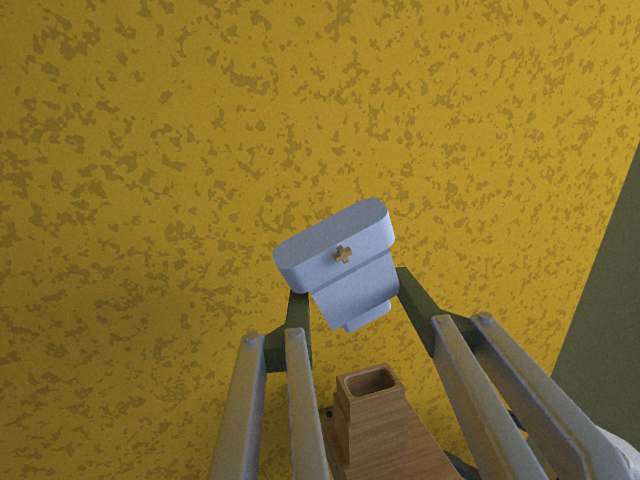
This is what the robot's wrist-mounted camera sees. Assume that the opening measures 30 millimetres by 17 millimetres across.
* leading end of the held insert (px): (364, 313)
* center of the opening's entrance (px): (369, 381)
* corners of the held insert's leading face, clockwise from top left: (338, 316), (379, 293), (392, 309), (348, 334)
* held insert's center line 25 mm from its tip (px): (351, 282)
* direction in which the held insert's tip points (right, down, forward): [0.33, 0.71, 0.62]
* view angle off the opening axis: 46°
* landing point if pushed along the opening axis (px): (365, 413)
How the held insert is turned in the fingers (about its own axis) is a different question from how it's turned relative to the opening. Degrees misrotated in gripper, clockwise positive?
-16°
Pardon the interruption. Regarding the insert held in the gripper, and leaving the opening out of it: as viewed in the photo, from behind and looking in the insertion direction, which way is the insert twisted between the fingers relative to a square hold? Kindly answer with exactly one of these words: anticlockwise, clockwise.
anticlockwise
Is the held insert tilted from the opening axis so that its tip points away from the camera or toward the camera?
away
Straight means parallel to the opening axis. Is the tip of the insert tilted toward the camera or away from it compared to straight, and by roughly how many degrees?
Away from the camera, 22°
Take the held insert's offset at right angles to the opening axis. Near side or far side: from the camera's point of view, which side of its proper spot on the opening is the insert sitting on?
Near side
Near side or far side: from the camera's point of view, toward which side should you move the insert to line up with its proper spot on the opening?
Far side
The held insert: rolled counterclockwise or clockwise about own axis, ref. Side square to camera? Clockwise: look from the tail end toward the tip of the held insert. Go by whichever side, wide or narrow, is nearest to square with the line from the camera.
counterclockwise
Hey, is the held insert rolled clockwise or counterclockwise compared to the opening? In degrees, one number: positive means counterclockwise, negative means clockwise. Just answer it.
0
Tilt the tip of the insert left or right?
Left
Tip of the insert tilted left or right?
Right
